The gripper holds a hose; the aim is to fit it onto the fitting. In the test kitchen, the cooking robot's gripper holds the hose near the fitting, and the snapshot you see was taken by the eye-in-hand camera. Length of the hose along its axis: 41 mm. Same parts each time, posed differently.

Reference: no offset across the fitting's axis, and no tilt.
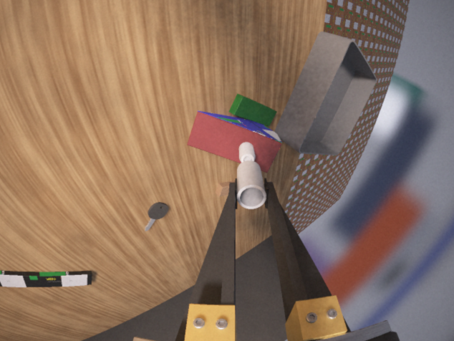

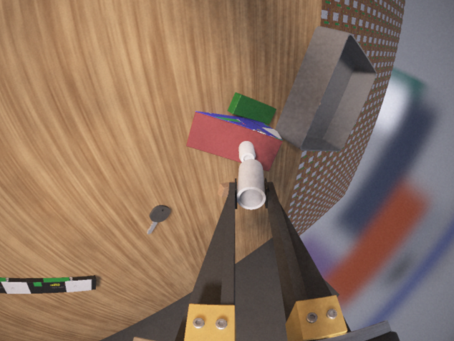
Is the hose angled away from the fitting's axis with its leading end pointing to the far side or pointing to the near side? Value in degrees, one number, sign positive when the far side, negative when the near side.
-4
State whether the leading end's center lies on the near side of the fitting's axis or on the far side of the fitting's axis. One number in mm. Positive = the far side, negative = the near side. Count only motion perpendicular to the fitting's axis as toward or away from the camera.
+0.9
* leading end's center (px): (250, 169)

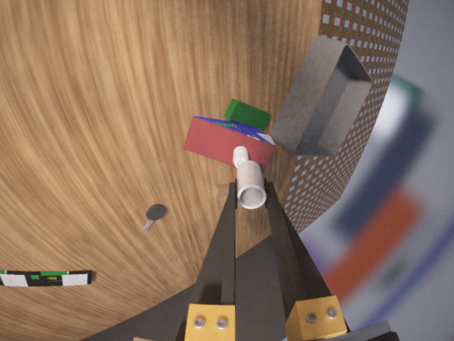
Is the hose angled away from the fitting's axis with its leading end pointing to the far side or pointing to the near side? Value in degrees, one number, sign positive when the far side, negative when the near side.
0
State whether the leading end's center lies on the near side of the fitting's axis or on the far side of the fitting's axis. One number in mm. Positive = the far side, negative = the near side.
-5.7
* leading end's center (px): (248, 171)

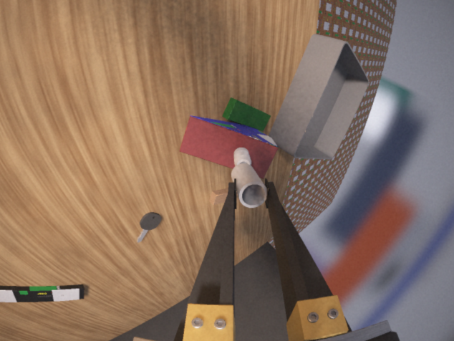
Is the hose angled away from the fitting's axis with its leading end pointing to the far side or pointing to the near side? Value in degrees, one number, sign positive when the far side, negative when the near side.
+3
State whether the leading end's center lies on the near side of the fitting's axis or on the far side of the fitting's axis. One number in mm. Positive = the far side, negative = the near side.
+2.1
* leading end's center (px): (242, 174)
